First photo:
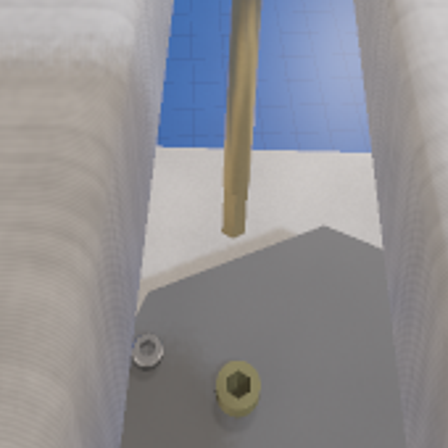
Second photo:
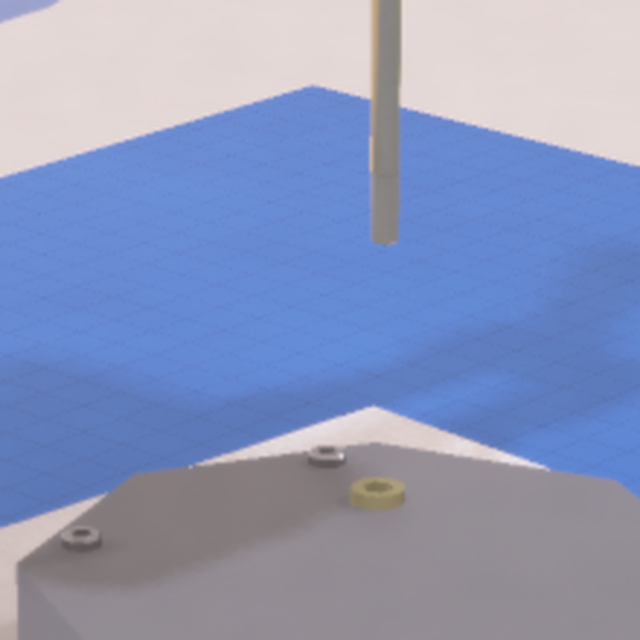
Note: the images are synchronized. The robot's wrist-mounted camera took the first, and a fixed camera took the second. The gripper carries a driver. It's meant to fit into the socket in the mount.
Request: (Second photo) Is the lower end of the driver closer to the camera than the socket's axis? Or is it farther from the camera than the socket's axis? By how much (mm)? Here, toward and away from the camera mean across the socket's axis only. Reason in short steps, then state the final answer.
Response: The second photo: tip at (384, 241), socket at (377, 487)
The first photo: tip at (233, 227), socket at (238, 384)
Let g be the gap along the axis, d the offset away from the second photo's camera, and s the offset to the right in the second photo
s ≈ 0.4 mm
In the second photo it looks 33.4 mm out along the axis: 0.93 g + 0.36 d = 33.4
In the first photo it looks -3.0 mm across the axis (right is positive): -0.77 d + 0.64 s = -3.0
Solving: g = 34.3 mm, d = 4.2 mm
Answer: Farther, 4.2 mm
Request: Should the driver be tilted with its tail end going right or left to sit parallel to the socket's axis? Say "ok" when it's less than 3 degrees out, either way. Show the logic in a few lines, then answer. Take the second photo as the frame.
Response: Tip at (384, 241)
30 mm back along its center line: (385, 25)
If it were straight, that would be at (387, 25)
The difference has a component of 2.0 px left
At about 7.49 px/mm, that's 2.0 / 7.49 = 0.3 mm
Its tail end leans asin(0.3 / 30) = 1° that way, so its tip points right
Answer: ok
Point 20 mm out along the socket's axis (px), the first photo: (245, 308)
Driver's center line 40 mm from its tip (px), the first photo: (245, 28)
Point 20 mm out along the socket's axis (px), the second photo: (379, 350)
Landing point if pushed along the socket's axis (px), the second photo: (381, 476)
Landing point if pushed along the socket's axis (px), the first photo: (223, 362)
